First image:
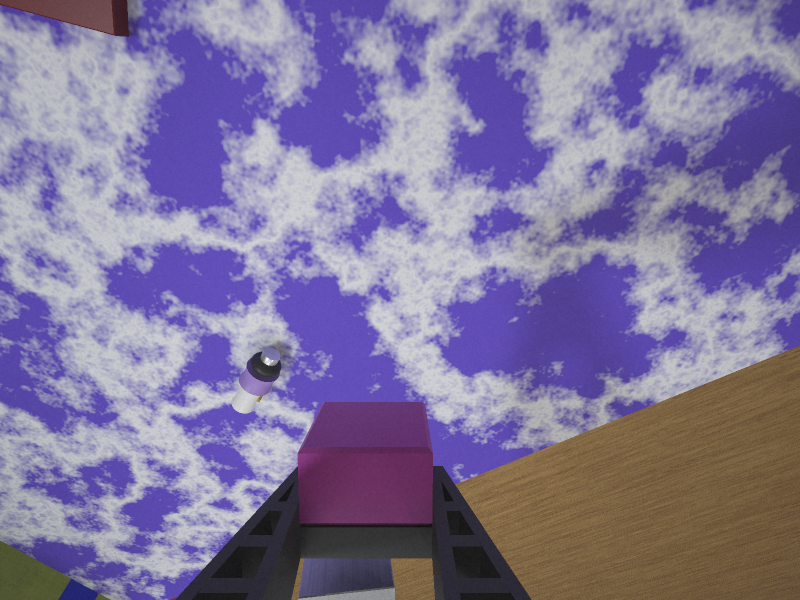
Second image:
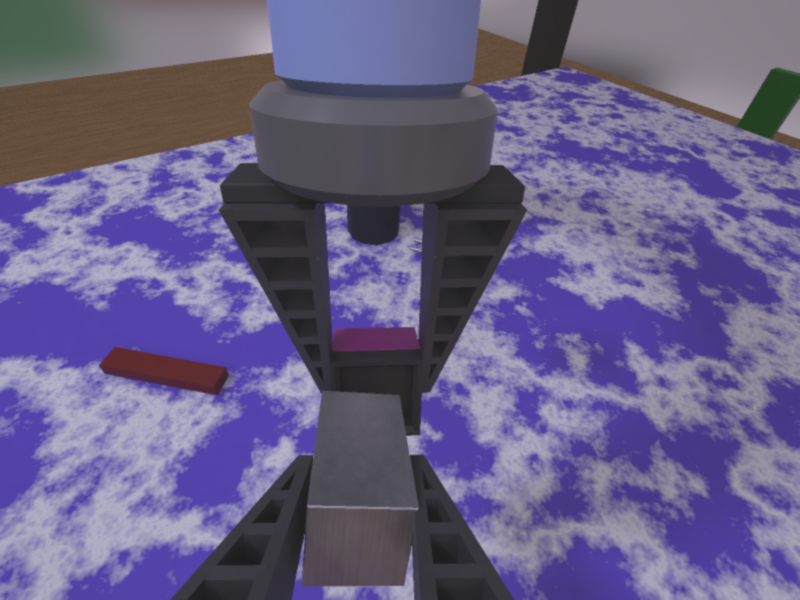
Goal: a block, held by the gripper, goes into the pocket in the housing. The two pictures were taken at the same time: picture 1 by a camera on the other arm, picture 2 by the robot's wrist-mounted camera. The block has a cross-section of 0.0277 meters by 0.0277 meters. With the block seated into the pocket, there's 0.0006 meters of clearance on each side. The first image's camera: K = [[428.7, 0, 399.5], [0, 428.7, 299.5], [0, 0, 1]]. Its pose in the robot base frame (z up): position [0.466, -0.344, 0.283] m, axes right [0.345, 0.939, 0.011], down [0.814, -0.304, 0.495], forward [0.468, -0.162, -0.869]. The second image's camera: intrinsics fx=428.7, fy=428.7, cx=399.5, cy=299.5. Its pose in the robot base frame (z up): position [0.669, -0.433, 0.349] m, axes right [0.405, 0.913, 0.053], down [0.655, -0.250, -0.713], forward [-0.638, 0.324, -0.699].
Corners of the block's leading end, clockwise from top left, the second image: (322, 390), (399, 394), (390, 456), (317, 453)
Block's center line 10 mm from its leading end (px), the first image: (348, 588)
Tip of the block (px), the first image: (347, 559)
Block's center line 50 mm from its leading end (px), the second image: (358, 544)
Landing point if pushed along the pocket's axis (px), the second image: (357, 401)
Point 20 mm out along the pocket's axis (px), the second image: (378, 434)
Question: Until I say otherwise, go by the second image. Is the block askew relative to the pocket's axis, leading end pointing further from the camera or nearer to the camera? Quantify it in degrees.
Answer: Further, 1.5°
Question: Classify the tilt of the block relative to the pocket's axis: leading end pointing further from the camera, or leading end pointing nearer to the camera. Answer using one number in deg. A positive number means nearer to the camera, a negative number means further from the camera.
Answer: -1.5
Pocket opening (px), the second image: (377, 400)
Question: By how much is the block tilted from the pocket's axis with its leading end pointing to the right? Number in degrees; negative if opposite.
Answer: -1.2
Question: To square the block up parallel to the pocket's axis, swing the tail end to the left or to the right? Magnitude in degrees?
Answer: Left, 1.2°
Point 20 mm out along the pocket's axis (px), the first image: (371, 575)
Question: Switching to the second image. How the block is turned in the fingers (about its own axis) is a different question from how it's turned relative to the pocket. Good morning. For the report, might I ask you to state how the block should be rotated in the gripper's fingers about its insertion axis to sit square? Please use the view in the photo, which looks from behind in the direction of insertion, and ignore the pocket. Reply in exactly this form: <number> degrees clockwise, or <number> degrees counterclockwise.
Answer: 6.8 degrees counterclockwise
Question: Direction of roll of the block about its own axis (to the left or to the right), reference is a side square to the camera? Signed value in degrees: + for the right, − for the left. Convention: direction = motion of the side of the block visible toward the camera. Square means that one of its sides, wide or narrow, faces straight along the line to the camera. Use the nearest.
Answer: 5.9
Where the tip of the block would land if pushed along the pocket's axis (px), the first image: (346, 517)
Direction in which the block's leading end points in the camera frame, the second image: [-0.10, -0.35, 0.93]
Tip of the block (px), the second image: (357, 424)
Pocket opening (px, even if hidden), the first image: (370, 517)
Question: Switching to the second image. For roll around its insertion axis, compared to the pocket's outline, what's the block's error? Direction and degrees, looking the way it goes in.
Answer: Clockwise 6.8°
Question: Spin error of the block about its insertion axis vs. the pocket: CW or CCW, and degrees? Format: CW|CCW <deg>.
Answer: CW 6.8
